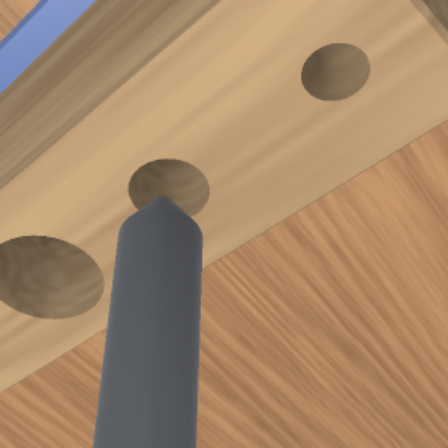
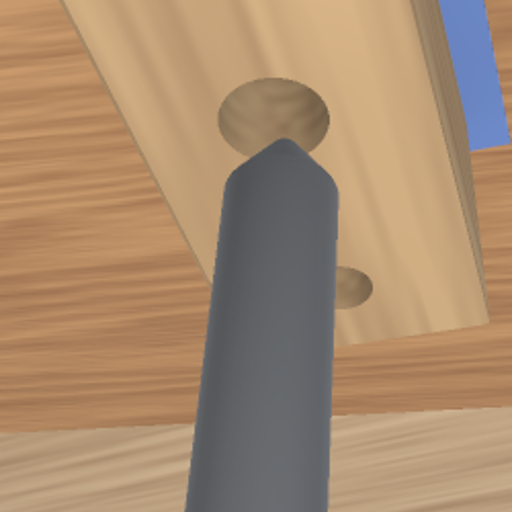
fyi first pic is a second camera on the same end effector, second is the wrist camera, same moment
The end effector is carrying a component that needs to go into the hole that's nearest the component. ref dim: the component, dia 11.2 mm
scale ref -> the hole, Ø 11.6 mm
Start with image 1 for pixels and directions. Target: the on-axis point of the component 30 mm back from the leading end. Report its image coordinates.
(149,382)
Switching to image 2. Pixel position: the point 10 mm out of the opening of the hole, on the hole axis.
(270,190)
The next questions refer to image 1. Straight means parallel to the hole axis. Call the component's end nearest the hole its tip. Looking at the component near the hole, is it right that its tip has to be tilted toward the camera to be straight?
No
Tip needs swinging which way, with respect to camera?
Away from the camera.
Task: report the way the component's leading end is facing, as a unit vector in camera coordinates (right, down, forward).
[0.10, -0.77, 0.63]
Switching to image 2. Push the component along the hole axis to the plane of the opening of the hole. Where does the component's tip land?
(285,121)
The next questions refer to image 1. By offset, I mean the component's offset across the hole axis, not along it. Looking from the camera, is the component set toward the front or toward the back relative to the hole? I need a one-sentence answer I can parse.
It is set toward the front.
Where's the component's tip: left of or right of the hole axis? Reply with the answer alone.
left
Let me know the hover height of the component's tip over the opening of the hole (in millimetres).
4 mm
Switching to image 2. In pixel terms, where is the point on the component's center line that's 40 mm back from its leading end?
(257,497)
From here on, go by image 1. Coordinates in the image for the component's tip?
(162,204)
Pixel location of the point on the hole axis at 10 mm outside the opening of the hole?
(164,239)
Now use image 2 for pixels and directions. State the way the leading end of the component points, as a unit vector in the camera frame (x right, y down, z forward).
[0.10, -0.77, 0.63]
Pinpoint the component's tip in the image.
(284,148)
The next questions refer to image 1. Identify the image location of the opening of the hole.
(168,191)
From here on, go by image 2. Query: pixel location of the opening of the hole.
(273,121)
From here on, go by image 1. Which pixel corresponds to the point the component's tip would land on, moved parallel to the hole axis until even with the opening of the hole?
(164,184)
